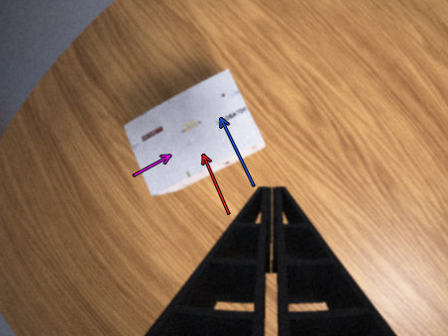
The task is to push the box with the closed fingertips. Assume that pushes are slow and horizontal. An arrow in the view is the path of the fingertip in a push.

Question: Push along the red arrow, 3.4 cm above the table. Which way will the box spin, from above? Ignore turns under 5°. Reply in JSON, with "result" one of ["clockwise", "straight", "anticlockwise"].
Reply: {"result": "straight"}
